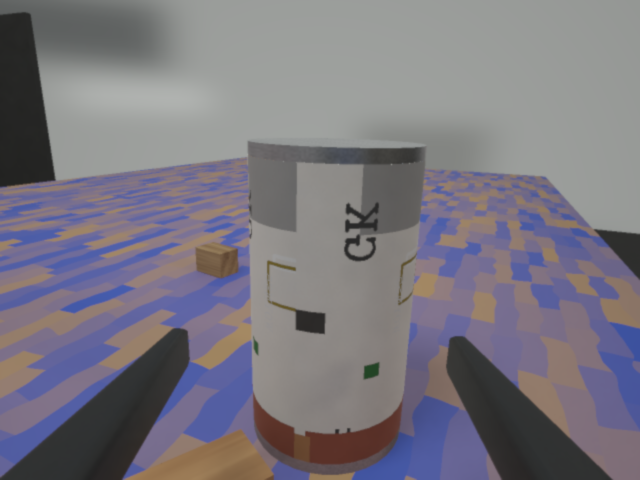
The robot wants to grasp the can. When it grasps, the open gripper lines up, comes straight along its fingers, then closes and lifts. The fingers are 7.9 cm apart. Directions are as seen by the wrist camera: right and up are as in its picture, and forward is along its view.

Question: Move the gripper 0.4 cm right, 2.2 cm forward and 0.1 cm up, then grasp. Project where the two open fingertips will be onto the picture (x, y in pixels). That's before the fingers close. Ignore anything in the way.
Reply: [218, 327] and [439, 333]

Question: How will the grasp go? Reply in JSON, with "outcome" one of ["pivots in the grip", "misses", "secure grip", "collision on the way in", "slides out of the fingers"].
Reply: {"outcome": "slides out of the fingers"}

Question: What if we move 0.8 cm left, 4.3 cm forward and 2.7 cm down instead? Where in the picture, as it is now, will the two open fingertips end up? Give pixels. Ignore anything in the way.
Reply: [201, 385] and [394, 391]

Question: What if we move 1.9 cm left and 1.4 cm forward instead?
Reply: [145, 334] and [377, 341]

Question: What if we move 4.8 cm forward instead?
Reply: [225, 316] and [412, 321]

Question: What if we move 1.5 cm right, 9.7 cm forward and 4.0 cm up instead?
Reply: [273, 224] and [420, 228]

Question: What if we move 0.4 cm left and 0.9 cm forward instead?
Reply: [185, 339] and [427, 346]

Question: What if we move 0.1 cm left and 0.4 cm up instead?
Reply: [184, 332] and [443, 340]

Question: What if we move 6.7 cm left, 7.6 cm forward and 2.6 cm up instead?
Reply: [101, 252] and [262, 256]
